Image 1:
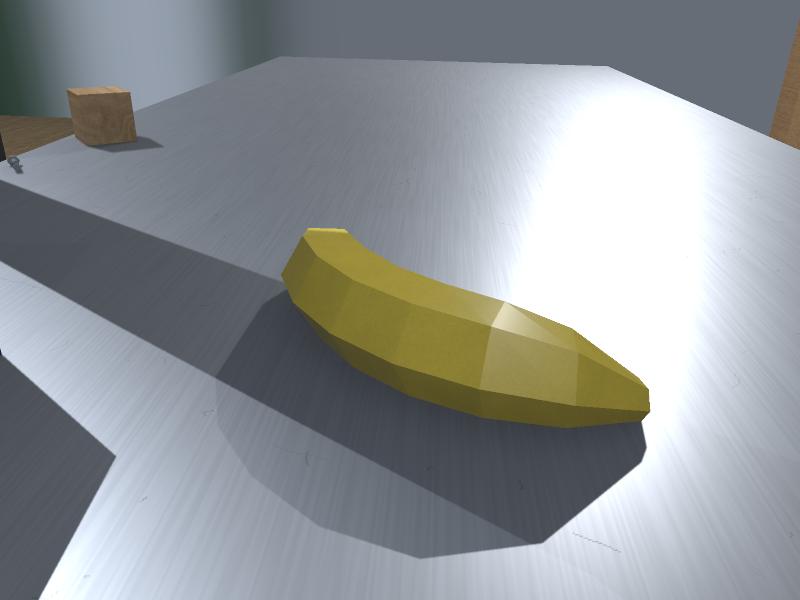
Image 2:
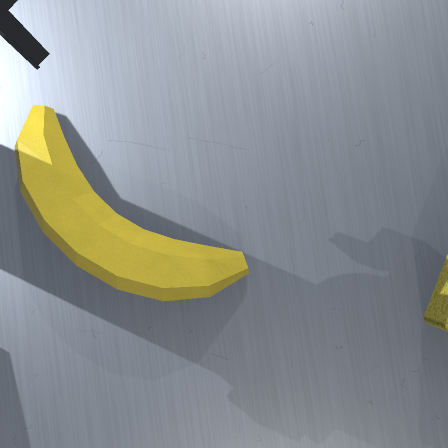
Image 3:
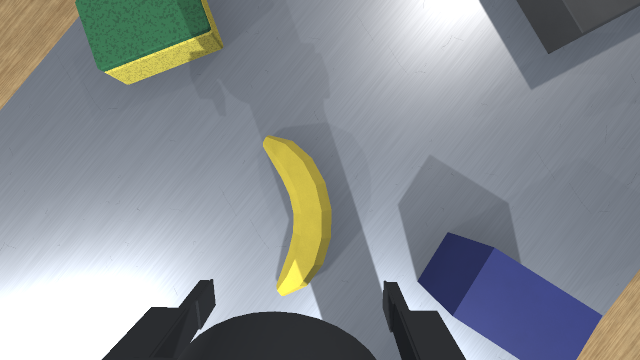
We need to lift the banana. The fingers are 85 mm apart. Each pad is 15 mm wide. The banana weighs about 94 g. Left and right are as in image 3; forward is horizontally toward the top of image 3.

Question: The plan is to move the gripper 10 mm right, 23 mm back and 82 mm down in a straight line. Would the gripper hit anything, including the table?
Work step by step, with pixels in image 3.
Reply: Path of the gripper's tip: (298, 292) to (320, 282)
Height above the table: 123 mm to 41 mm
Nothing is in the way.
Answer: No
